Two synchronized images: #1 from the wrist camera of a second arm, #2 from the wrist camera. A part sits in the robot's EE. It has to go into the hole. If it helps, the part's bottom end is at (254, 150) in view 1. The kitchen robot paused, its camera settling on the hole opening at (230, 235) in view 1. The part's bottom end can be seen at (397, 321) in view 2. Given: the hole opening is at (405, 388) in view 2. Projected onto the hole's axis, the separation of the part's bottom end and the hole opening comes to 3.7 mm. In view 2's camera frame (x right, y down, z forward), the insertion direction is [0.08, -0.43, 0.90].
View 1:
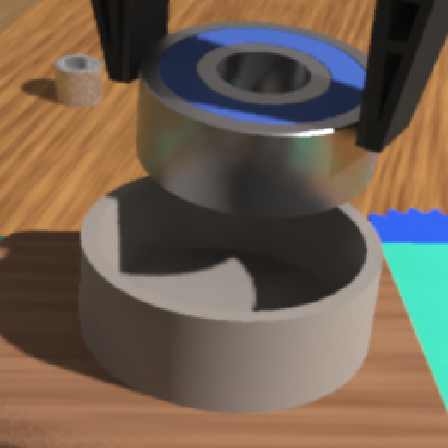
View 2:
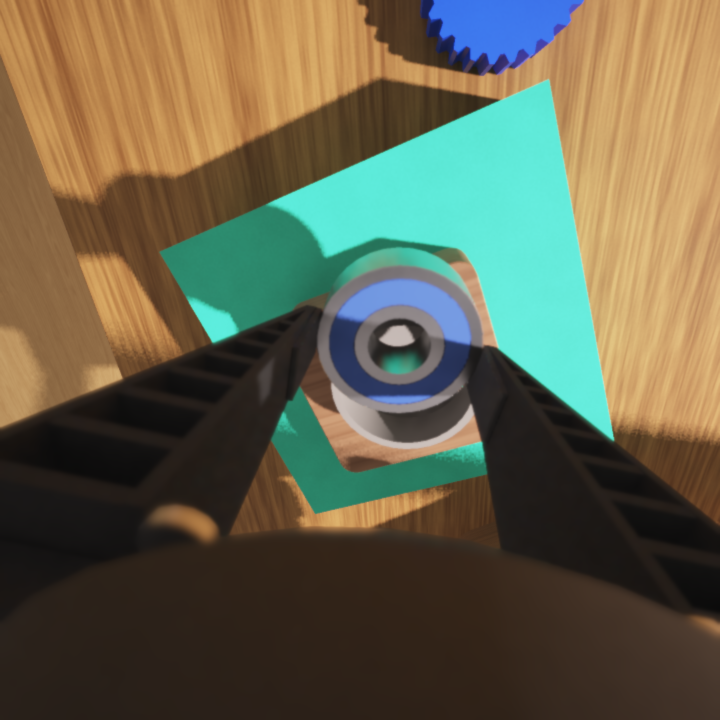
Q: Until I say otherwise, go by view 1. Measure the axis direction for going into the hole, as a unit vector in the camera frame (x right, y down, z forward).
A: [-0.03, 0.87, 0.50]

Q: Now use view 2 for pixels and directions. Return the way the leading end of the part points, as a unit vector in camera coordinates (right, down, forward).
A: [0.04, -0.50, 0.86]

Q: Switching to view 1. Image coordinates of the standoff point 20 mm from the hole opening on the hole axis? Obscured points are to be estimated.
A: (240, 121)

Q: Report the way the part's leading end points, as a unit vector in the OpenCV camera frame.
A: [-0.04, 0.82, 0.57]

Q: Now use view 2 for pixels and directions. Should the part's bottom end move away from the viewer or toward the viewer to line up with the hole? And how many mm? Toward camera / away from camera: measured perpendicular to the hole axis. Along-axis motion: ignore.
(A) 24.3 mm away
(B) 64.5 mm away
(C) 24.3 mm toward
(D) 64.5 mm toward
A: A

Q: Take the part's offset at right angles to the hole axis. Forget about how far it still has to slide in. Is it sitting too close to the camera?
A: Yes

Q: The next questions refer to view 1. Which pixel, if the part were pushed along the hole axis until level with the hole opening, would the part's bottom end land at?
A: (252, 169)

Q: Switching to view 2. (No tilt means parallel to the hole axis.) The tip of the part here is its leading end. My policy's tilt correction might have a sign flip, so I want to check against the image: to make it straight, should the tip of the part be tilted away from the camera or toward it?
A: The tip should be tilted away from the camera.

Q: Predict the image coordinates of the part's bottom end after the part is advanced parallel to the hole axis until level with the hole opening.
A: (398, 316)

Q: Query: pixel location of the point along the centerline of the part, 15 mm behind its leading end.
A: (399, 346)

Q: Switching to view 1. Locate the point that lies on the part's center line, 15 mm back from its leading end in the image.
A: (263, 74)

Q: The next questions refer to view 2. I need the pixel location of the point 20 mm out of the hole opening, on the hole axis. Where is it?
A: (405, 424)

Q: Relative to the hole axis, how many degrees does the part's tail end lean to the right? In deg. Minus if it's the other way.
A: +2

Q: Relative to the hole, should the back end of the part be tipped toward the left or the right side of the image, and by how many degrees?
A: Toward the left side, 2 degrees
